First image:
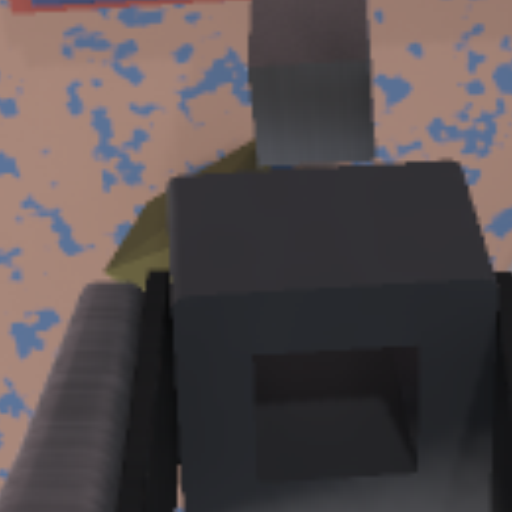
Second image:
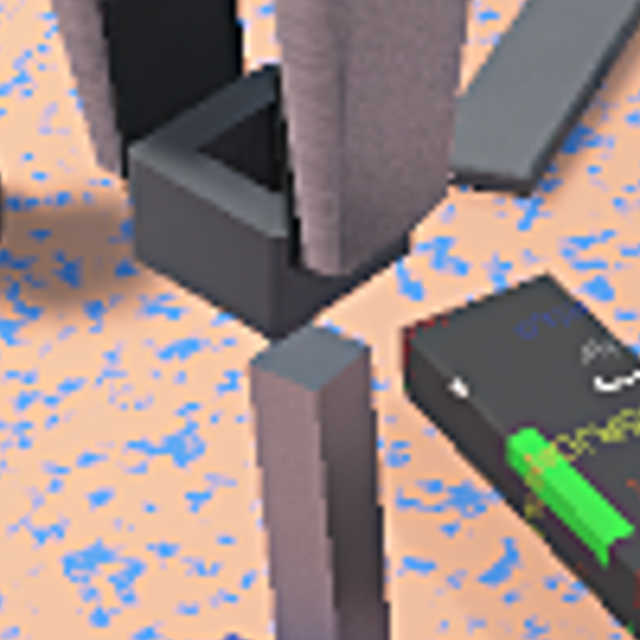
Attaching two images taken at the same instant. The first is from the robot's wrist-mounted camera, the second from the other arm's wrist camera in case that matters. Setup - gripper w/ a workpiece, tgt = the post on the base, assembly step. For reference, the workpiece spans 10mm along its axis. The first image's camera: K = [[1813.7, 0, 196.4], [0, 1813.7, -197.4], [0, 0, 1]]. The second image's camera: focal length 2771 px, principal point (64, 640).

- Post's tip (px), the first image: (312, 114)
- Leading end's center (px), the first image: (316, 284)
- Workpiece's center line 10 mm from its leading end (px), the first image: (335, 409)
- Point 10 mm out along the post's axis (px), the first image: (312, 214)
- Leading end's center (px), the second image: (272, 254)
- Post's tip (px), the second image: (308, 354)
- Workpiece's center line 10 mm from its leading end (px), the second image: (272, 152)
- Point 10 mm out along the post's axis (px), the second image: (300, 255)
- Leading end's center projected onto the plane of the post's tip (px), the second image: (283, 374)
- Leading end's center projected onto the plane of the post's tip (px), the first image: (316, 158)
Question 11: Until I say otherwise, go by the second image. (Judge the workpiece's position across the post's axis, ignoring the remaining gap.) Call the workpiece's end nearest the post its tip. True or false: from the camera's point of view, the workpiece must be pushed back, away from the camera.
True
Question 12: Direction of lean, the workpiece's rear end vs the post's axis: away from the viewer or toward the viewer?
Toward
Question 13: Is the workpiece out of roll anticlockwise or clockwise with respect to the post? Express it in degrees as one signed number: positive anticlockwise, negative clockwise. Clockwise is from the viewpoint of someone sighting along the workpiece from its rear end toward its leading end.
-4
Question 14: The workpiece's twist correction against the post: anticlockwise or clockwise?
The twist correction is anticlockwise.
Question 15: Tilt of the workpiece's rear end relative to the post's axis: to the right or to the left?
Right
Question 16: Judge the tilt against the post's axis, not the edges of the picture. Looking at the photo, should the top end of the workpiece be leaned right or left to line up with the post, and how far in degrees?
Left, 5°
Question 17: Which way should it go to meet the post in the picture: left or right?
Right
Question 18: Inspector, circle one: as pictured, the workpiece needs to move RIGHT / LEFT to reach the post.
Right
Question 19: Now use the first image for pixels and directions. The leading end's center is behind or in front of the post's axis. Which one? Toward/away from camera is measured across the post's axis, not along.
Behind
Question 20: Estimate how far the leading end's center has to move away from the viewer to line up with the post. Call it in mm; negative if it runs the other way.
-3
